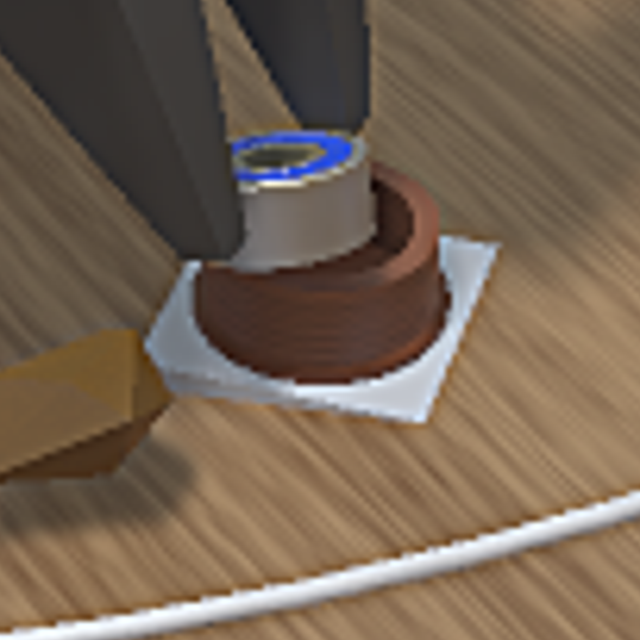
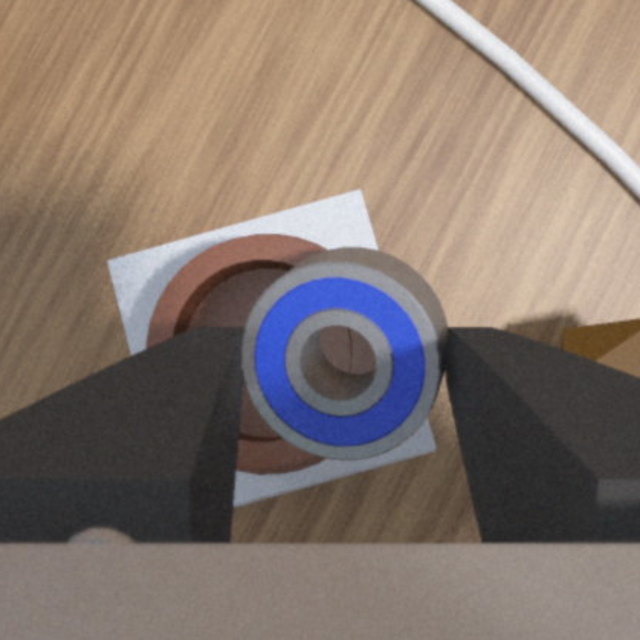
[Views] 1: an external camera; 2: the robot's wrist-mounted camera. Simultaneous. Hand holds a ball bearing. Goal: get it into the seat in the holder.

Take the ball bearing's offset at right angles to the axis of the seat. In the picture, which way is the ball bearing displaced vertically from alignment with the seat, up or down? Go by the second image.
Up
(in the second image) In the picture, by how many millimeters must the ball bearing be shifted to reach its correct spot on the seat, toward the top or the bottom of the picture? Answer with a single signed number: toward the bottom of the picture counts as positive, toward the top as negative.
+1.2 mm
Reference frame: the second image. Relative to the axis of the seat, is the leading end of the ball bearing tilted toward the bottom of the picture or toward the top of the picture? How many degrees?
Up, 17°
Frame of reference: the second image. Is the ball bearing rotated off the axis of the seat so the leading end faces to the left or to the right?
Right
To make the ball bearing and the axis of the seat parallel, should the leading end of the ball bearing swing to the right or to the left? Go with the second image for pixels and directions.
Left
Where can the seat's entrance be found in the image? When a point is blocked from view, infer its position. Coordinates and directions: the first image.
(324, 220)
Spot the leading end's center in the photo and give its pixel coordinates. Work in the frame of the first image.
(283, 238)
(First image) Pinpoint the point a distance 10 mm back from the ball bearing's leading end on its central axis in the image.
(276, 165)
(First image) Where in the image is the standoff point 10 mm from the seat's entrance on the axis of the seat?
(327, 160)
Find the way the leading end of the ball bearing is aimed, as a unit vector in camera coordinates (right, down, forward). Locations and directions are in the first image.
[0.10, 0.99, 0.10]
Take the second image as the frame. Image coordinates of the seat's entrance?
(261, 349)
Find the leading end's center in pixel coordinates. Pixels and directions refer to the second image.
(354, 339)
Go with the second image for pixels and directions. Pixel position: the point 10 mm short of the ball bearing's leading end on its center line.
(339, 360)
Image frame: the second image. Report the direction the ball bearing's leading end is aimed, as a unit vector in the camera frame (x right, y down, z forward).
[0.24, -0.15, 0.96]
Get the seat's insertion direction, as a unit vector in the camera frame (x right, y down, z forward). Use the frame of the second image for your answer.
[0.04, 0.14, 0.99]
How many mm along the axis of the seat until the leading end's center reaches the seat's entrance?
5.4 mm
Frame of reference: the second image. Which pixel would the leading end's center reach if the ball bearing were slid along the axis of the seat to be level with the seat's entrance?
(354, 340)
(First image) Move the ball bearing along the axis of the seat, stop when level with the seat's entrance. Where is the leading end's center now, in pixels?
(282, 270)
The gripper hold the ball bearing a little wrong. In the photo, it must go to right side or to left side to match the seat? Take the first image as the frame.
Right side
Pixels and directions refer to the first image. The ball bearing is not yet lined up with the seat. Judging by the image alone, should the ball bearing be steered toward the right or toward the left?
Toward the right
